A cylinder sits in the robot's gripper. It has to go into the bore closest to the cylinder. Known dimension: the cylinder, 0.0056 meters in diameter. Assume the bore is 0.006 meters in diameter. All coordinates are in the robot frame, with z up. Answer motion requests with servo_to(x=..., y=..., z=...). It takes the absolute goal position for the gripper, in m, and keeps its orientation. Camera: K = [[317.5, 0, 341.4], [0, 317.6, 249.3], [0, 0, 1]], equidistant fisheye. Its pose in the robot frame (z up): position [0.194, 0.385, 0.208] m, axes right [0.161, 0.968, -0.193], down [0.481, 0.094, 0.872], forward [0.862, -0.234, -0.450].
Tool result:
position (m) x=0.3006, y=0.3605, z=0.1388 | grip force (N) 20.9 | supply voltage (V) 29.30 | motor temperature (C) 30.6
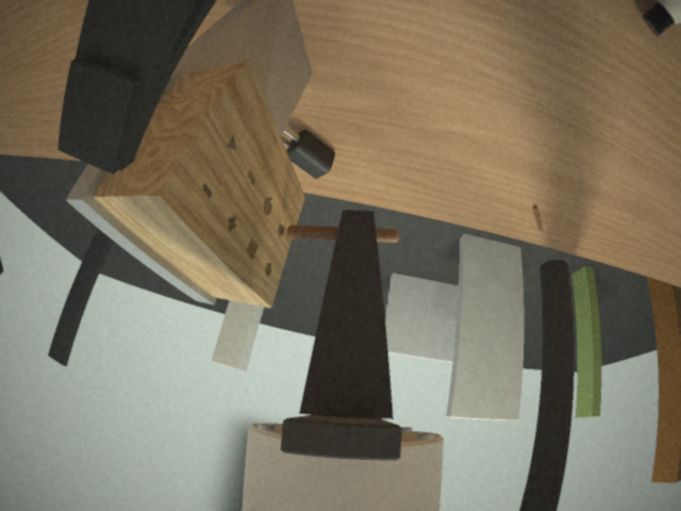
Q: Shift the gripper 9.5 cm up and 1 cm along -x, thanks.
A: servo_to(x=0.2906, y=0.3605, z=0.2338)
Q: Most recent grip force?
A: 20.9 N
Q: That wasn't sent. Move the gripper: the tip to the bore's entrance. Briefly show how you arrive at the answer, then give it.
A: Now at x=0.3006, y=0.3605, z=0.1388
Move by x=-0.0016, y=-0.0024, z=0.0000
x: 0.3006 - 0.0016 = 0.2990
y: 0.3605 - 0.0024 = 0.3581
z: 0.1388 + 0.0000 = 0.1388
So: servo_to(x=0.2990, y=0.3581, z=0.1388)
